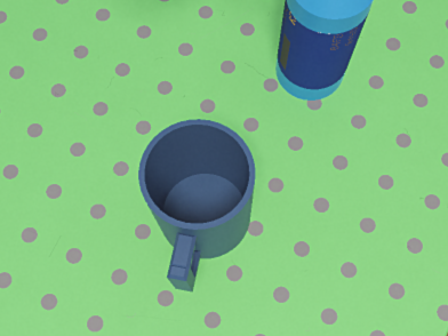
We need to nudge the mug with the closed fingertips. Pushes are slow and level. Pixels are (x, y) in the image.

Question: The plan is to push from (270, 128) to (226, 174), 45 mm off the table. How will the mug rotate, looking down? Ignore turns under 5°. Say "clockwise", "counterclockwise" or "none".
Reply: none
